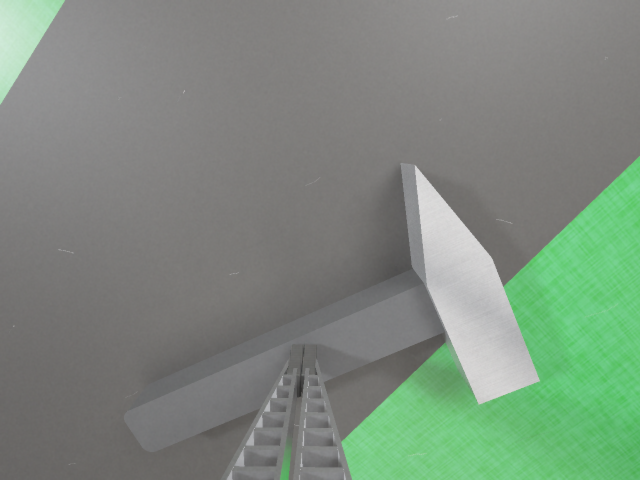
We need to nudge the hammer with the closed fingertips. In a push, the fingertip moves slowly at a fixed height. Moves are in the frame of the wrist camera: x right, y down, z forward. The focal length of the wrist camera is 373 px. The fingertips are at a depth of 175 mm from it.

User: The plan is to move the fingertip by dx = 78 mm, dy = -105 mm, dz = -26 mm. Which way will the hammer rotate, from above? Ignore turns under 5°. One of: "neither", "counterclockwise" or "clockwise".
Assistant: clockwise

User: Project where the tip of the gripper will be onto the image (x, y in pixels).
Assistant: (496, 111)

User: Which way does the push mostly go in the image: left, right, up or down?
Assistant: up

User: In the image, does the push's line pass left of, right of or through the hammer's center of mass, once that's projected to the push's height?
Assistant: Left of it

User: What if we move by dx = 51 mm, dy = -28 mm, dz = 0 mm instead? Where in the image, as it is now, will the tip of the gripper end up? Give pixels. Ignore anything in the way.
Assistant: (413, 295)
